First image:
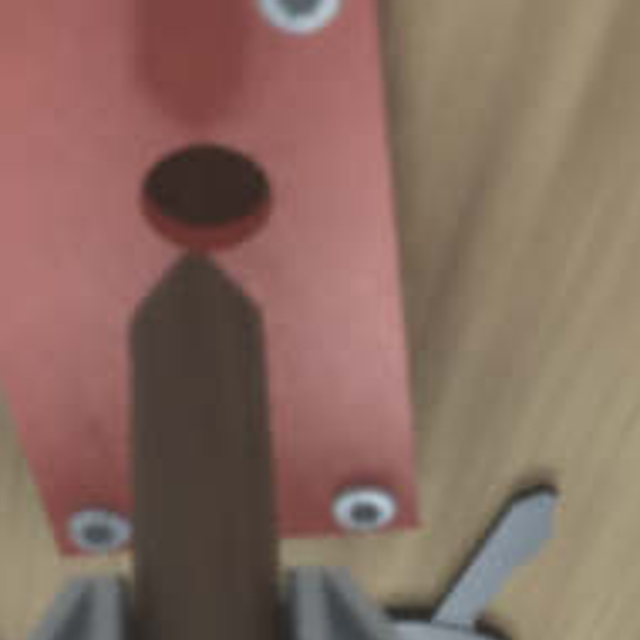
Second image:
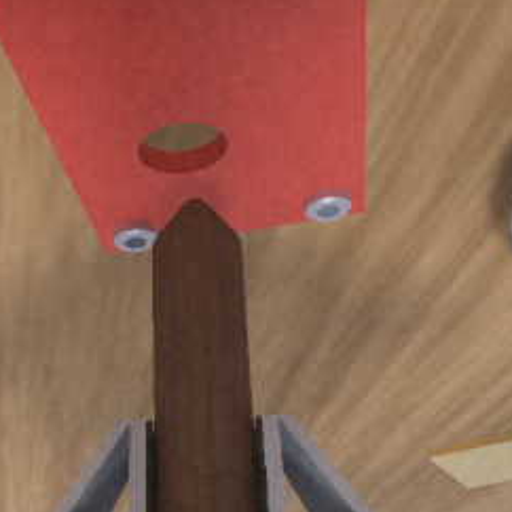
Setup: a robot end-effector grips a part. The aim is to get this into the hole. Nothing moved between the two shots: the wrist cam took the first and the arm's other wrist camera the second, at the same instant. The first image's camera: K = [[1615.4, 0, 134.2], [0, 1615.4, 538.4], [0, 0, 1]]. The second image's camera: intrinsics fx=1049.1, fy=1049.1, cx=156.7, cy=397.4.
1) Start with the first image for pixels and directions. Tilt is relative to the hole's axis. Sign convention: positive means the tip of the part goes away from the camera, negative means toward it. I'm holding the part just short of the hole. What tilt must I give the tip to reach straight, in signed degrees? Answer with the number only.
10
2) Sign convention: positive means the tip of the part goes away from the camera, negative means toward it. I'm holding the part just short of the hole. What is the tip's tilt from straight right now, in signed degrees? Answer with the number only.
-10
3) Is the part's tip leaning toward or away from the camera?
It's leaning toward the camera.
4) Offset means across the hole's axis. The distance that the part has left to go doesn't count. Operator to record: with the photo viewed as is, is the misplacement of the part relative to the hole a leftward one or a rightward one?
Leftward
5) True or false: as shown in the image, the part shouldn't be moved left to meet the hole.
True
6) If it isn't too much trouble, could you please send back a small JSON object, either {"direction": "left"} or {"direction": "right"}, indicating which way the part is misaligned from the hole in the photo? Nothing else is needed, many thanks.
{"direction": "left"}
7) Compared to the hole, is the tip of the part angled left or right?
Left.
